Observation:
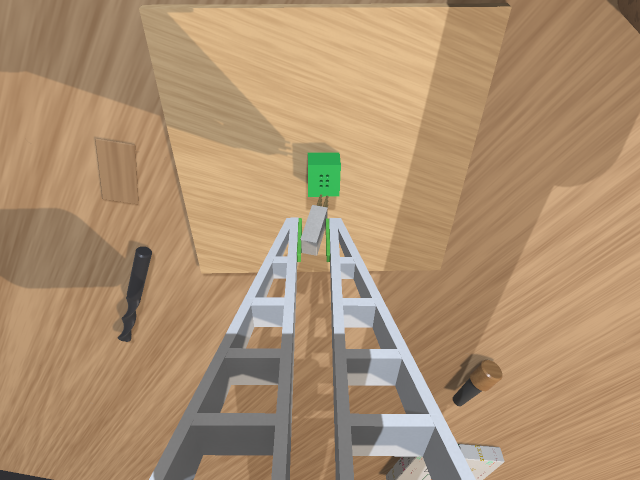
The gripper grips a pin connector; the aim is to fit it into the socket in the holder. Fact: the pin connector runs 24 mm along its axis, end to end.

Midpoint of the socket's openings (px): (324, 181)
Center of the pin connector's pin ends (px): (324, 200)
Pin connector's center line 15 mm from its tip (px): (315, 228)
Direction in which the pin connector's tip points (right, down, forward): [0.25, -0.77, 0.58]
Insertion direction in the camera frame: [-0.02, -0.67, 0.74]
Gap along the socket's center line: 12.0 mm
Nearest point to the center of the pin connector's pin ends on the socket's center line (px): (325, 198)
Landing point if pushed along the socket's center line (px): (323, 182)
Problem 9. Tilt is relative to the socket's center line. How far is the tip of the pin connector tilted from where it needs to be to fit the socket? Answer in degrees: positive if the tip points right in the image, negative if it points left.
+16°
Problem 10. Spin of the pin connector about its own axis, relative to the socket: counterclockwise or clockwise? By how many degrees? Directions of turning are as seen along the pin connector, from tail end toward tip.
0°
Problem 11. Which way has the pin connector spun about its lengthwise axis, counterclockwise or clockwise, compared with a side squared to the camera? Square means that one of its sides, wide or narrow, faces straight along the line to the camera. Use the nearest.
Counterclockwise
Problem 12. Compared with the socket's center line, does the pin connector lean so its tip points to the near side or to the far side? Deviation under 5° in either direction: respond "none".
Near side
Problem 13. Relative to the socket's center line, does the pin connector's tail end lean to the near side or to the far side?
Far side
